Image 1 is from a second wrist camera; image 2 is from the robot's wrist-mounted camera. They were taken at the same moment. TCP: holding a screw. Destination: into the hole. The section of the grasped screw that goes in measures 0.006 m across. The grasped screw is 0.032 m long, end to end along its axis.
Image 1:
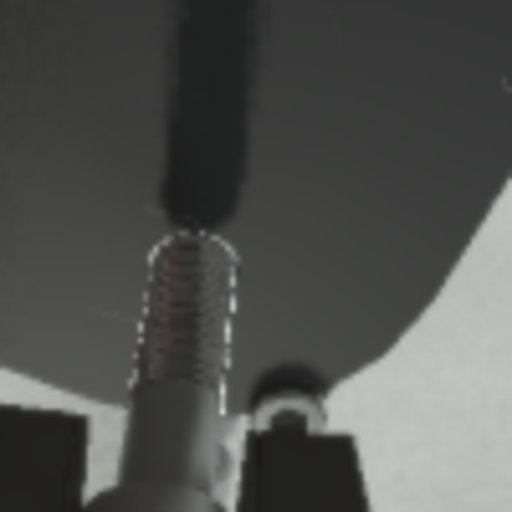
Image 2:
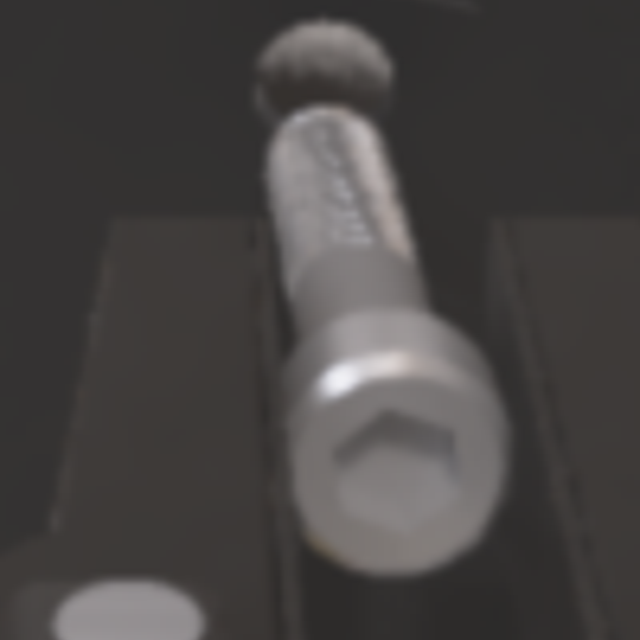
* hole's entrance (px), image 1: [193, 270]
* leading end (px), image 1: [194, 263]
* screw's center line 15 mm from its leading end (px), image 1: [176, 396]
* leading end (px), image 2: [326, 162]
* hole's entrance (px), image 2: [324, 88]
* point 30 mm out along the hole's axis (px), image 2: [332, 392]
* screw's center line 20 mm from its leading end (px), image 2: [366, 335]
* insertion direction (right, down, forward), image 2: [0.05, -0.27, 0.96]
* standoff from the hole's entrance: 3.0 mm
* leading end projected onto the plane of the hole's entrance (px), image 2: [325, 136]
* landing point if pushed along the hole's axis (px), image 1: [194, 241]
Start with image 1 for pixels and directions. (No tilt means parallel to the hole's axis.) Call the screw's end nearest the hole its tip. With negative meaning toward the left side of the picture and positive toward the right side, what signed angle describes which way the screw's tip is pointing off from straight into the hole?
+4°
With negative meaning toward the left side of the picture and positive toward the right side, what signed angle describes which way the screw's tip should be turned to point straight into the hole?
-4°
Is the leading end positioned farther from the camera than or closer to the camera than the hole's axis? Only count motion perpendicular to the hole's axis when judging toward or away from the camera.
closer
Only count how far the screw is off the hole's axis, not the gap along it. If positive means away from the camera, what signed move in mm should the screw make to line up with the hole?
+2.6 mm
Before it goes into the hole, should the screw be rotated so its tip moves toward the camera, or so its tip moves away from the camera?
It should be rotated so its tip moves away from the camera.
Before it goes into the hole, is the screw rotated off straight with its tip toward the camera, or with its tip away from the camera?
It's rotated with its tip toward the camera.
